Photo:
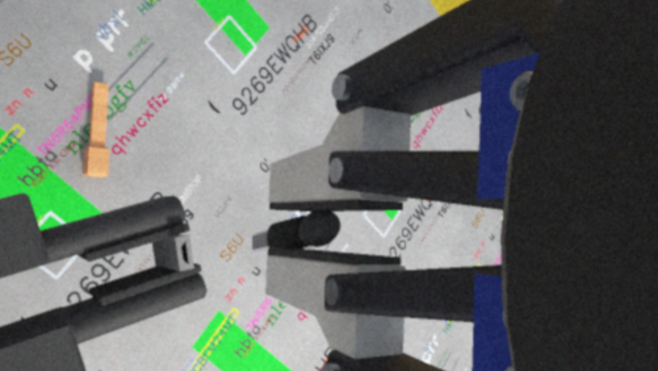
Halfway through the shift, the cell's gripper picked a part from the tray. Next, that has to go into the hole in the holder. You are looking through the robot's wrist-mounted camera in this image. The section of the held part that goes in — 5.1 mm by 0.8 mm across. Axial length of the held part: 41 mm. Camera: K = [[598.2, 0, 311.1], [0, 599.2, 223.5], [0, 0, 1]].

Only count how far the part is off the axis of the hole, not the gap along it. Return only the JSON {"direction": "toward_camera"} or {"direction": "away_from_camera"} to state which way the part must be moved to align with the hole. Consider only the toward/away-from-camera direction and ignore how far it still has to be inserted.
{"direction": "toward_camera"}
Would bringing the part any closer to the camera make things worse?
No
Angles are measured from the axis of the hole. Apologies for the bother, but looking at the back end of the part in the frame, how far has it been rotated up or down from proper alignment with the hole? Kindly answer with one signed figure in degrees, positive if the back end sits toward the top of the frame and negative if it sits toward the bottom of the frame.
+7°
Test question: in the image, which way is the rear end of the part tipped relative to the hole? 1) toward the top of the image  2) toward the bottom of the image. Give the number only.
1
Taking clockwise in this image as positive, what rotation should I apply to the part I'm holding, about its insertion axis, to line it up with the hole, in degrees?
-11°
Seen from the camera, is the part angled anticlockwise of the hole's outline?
No
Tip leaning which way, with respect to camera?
Away from the camera.
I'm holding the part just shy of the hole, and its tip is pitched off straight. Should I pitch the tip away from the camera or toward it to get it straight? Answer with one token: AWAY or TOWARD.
TOWARD
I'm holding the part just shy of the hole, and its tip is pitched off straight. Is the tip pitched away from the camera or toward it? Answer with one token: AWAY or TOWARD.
AWAY
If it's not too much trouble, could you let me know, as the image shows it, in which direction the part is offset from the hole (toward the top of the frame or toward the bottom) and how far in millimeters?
Toward the top of the frame, 5 mm
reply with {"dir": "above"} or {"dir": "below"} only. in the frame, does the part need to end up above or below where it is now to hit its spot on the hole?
{"dir": "below"}
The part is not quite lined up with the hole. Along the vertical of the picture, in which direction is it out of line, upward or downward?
Upward
